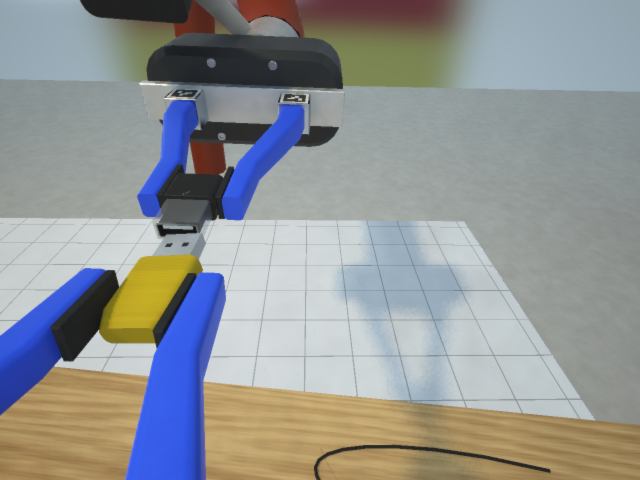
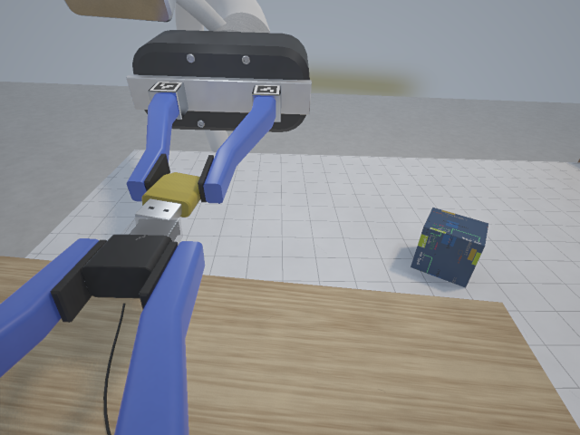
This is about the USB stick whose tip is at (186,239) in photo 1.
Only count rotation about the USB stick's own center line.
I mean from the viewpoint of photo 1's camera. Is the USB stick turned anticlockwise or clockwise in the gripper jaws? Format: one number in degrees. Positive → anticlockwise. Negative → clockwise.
+8

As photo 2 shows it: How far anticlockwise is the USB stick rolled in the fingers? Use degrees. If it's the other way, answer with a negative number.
-8
